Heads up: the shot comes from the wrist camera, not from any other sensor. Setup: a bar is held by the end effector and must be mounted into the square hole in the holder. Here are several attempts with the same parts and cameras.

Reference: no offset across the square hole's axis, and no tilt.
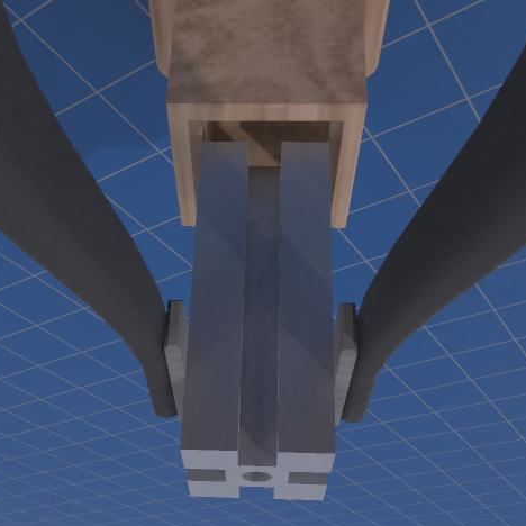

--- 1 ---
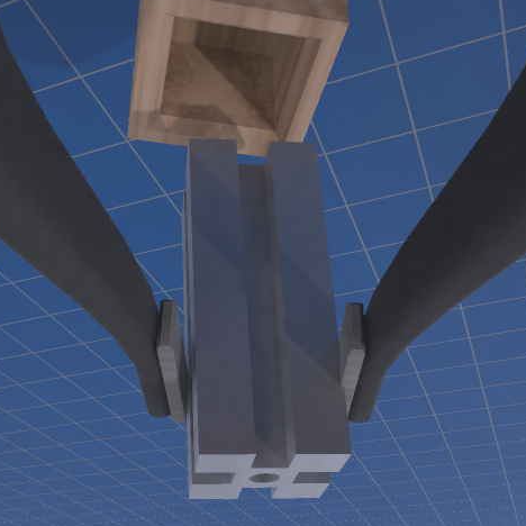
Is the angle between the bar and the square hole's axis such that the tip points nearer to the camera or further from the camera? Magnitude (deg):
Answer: 1° nearer
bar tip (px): (244, 181)
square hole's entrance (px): (228, 87)

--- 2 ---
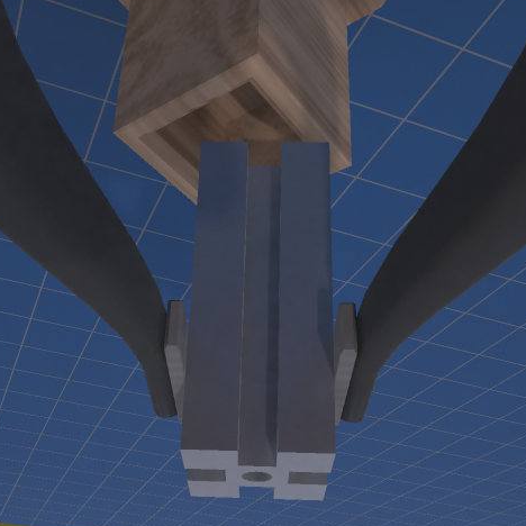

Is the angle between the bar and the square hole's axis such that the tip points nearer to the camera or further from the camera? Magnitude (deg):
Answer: 0°
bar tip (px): (264, 183)
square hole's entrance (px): (234, 151)

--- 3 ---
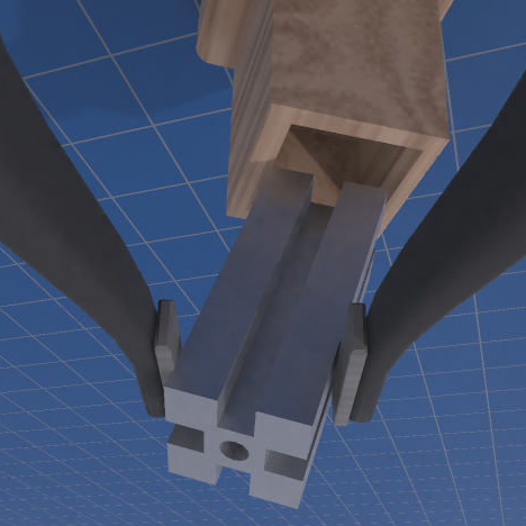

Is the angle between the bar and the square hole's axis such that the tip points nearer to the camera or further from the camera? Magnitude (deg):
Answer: 18° further
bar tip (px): (322, 225)
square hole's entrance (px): (328, 182)

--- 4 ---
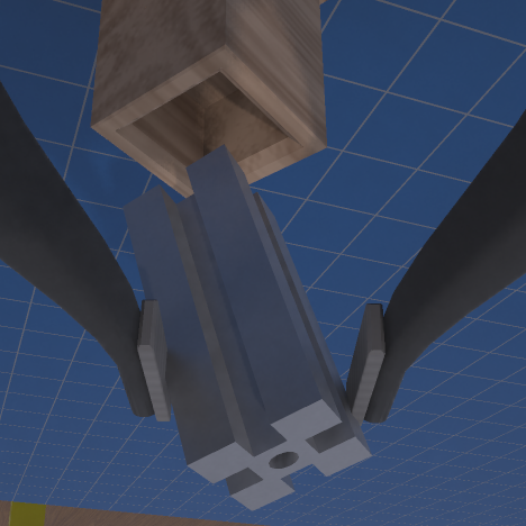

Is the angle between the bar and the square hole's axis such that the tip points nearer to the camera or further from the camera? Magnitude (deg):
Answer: 13° further
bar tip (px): (201, 211)
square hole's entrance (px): (210, 139)

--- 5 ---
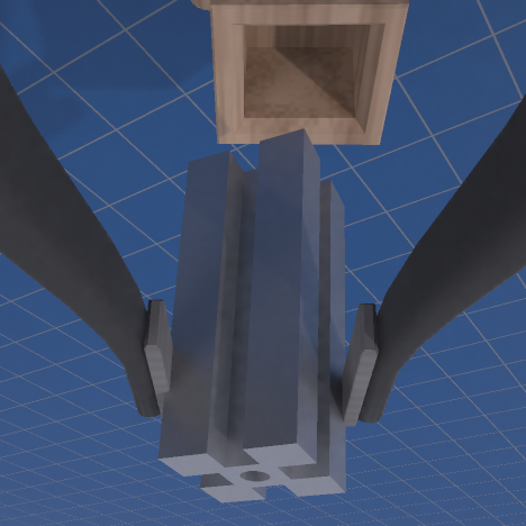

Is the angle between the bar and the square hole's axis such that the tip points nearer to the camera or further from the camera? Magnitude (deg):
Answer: 0°
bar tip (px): (268, 184)
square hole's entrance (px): (302, 83)

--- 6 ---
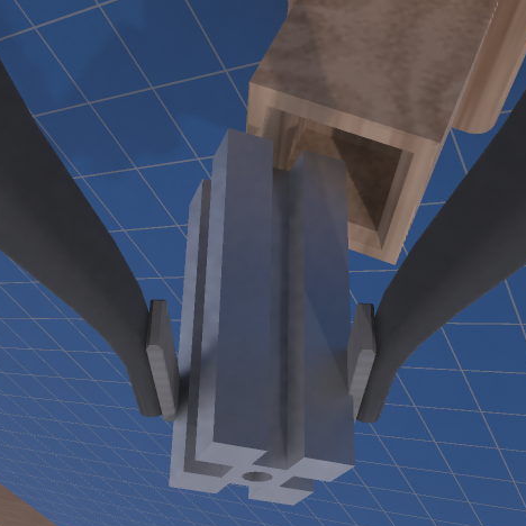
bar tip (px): (264, 183)
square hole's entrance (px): (327, 182)

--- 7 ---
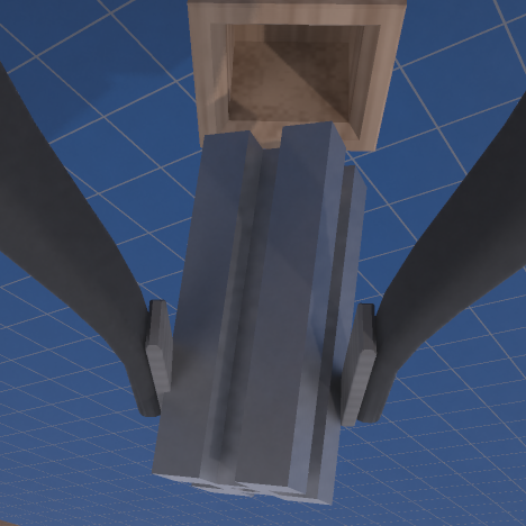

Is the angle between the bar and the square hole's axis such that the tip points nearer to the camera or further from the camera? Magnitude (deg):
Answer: 10° nearer
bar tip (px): (288, 162)
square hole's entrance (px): (290, 86)
